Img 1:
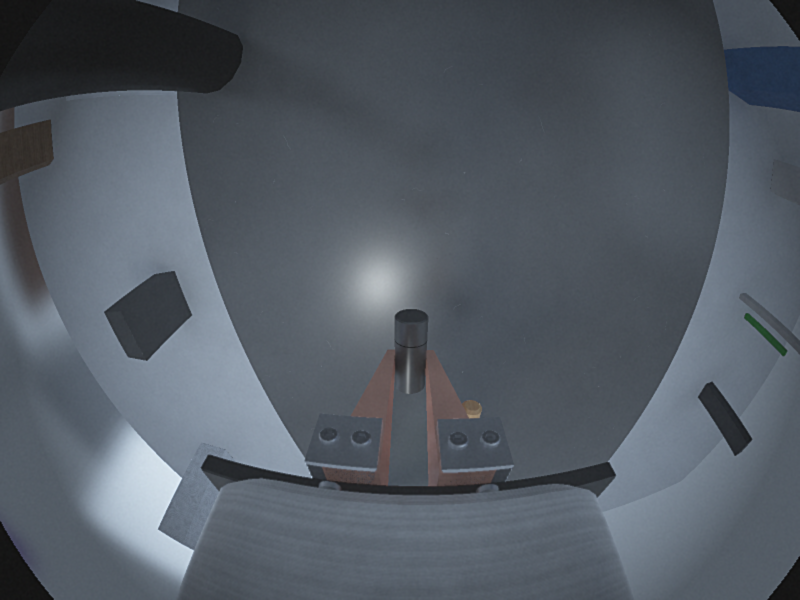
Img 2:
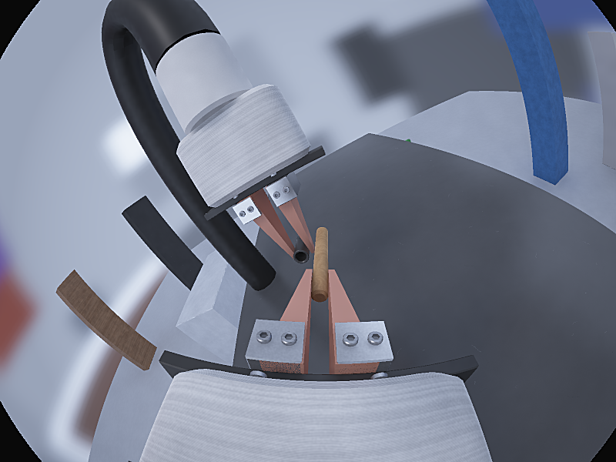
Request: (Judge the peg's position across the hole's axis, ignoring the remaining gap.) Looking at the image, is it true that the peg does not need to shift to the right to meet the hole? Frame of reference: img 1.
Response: Yes

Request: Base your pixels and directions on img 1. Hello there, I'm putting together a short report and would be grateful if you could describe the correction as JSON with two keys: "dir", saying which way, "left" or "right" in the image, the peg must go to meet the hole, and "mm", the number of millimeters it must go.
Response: {"dir": "left", "mm": 28.2}

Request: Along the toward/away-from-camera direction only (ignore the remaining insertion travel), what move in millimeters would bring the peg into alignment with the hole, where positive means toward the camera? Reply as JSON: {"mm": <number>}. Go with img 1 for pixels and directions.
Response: {"mm": -9.6}

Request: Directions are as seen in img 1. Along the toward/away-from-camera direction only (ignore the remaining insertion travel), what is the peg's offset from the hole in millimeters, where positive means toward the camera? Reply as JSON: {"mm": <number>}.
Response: {"mm": 9.6}

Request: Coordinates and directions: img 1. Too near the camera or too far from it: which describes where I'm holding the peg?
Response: Too near the camera.
